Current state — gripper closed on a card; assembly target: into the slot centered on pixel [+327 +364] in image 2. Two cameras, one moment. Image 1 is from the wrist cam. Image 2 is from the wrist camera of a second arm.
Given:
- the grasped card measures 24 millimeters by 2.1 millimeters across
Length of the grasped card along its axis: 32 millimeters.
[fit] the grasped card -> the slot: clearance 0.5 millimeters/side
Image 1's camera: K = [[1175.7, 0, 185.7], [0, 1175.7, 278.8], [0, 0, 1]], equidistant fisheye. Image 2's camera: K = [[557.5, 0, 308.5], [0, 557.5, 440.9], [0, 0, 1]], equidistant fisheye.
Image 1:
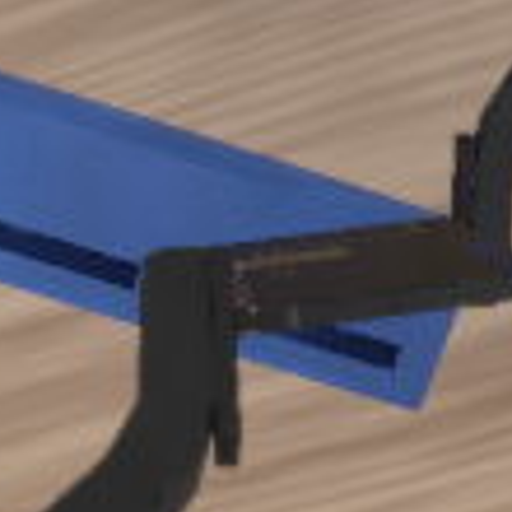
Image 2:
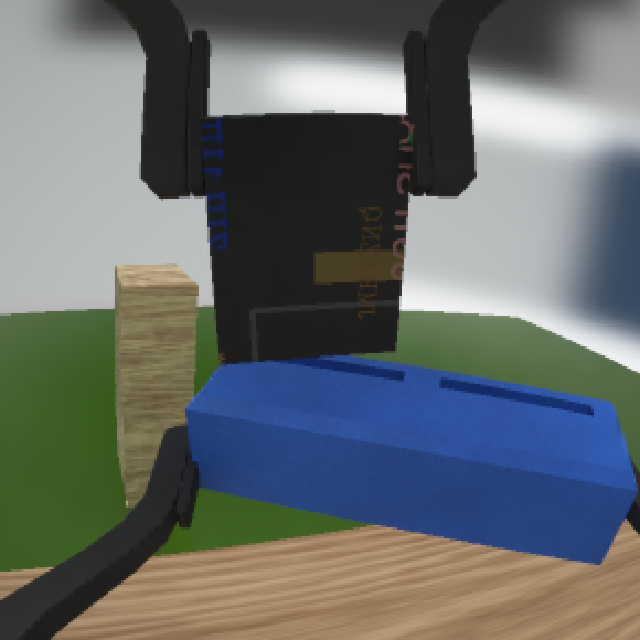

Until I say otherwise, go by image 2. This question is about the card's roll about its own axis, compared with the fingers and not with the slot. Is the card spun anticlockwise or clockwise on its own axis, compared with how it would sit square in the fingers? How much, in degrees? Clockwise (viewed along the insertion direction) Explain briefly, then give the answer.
Across its leading end, its midline runs from (219, 362) to (393, 348)
Square in the fingers, that would run from (220, 356) to (395, 354)
So it's rolled about 7° anticlockwise
Final answer: Anticlockwise, 7°
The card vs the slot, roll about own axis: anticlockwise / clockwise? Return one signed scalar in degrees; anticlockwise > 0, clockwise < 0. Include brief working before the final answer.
Across its leading end, its midline runs from (219, 362) to (393, 348)
Matched to the slot, that would run from (226, 343) to (396, 368)
So it's rolled about 25° anticlockwise
Final answer: 25
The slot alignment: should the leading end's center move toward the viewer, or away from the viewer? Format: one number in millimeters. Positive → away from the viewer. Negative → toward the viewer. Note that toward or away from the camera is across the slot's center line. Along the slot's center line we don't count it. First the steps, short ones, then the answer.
Image 2: leading end at (308, 354), slot at (327, 364)
Image 1: leading end at (336, 240), slot at (293, 327)
Let g be the gap along the axis, d the offset away from image 2's camera, and s the offset to the right in image 2
s ≈ -2.8 mm
In image 2 it looks 1.2 mm out along the axis: 0.87 g + 0.49 d + 0.01 s = 1.2
In image 1 it looks -6.9 mm out along the axis: 0.27 g + 0.88 d - 0.39 s = -6.9
Solving: g = 7.9 mm, d = -11.5 mm
Final answer: 11.5
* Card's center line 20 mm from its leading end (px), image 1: (366, 275)
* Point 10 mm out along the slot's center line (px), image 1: (302, 351)
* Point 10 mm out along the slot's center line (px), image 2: (329, 307)
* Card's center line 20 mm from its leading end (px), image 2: (309, 211)
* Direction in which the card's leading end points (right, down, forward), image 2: [0.00, 0.78, 0.63]
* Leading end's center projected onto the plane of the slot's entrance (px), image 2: (308, 403)
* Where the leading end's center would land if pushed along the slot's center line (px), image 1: (326, 227)
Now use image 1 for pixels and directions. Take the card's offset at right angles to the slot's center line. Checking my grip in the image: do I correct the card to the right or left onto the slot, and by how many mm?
Left, 3.4 mm
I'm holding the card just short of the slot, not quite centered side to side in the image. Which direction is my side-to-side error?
Rightward.
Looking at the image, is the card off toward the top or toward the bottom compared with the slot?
It's off toward the top of the image.
